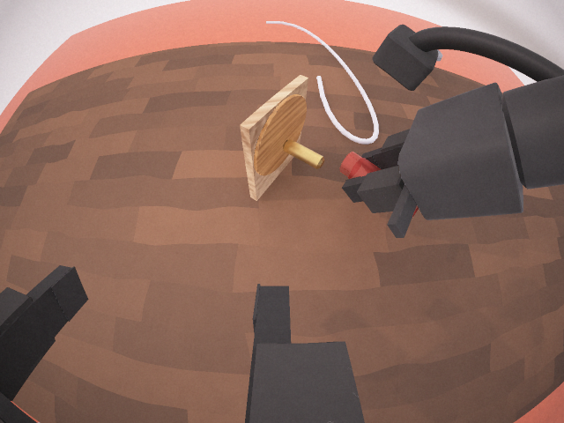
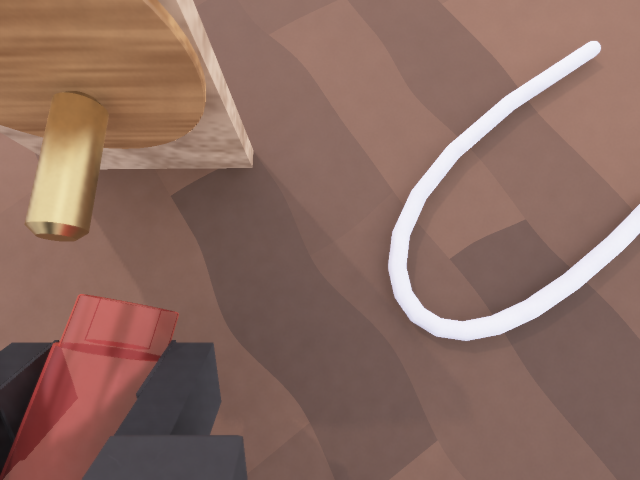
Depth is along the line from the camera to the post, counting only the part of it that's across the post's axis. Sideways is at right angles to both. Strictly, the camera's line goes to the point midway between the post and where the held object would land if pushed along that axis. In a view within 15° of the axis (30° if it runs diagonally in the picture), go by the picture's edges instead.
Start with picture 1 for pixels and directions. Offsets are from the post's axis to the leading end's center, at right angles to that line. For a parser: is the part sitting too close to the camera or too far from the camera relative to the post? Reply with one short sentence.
It is too far from the camera.
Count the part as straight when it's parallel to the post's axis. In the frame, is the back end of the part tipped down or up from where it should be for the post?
down
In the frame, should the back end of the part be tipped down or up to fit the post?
up
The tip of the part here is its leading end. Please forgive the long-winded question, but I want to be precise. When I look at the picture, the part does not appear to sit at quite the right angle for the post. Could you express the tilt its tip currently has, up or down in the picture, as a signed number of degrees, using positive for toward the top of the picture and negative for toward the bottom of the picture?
+5°
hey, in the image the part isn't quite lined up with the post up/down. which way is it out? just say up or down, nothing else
up
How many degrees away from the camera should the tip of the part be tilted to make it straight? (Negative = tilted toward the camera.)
-9°
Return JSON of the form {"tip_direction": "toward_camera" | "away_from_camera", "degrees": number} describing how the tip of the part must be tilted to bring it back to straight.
{"tip_direction": "toward_camera", "degrees": 9}
